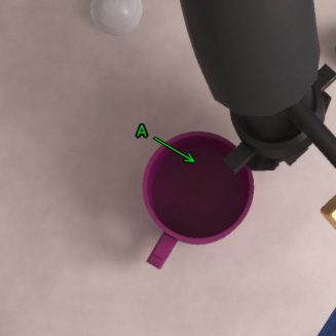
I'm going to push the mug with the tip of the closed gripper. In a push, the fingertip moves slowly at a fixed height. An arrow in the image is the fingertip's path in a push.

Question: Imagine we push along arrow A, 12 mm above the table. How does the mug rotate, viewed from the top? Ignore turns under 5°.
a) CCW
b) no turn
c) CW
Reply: c
